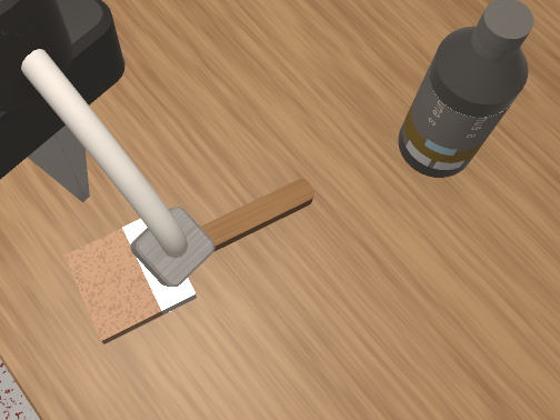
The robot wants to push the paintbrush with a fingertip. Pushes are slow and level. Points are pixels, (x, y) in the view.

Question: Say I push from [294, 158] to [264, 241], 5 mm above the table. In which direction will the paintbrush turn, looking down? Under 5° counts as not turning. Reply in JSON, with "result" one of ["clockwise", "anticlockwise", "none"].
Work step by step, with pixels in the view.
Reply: In the view, it goes mostly down.
The center of mass is at [169, 257].
The push's line passes right of the center of mass.
Pushing down, right of the center of mass, turns it clockwise.
Answer: {"result": "clockwise"}
